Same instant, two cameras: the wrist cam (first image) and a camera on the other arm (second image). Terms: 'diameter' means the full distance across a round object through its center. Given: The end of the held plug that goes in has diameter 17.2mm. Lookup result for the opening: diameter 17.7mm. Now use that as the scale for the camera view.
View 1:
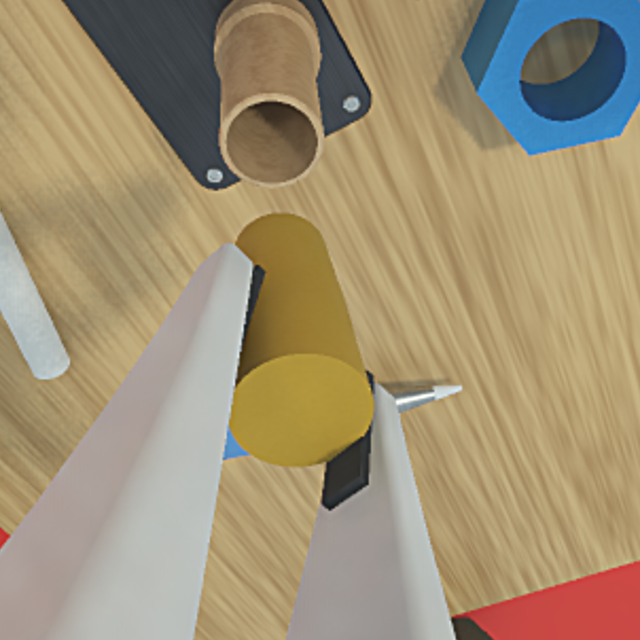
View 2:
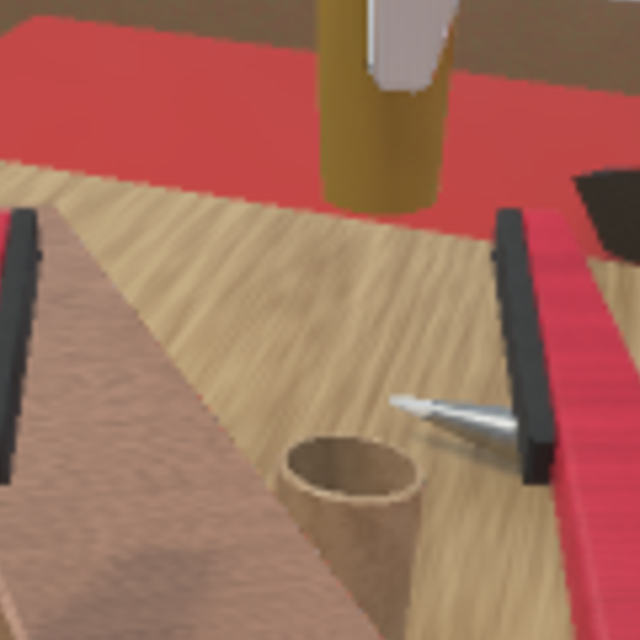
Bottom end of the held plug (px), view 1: (280, 254)
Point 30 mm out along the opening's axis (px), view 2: (377, 254)
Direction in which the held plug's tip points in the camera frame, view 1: [-0.14, -0.58, 0.80]
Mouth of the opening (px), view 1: (272, 143)
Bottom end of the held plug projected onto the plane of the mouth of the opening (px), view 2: (346, 466)
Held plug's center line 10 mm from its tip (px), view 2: (382, 120)
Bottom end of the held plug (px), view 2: (379, 194)
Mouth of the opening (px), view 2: (351, 465)
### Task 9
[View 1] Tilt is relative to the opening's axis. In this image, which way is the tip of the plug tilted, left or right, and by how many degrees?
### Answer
Left, 2 degrees
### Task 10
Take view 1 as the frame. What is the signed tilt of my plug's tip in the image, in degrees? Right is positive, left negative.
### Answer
-2°
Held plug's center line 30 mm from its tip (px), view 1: (295, 366)
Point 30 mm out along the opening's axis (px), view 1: (276, 230)
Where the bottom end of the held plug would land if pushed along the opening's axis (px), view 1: (273, 139)
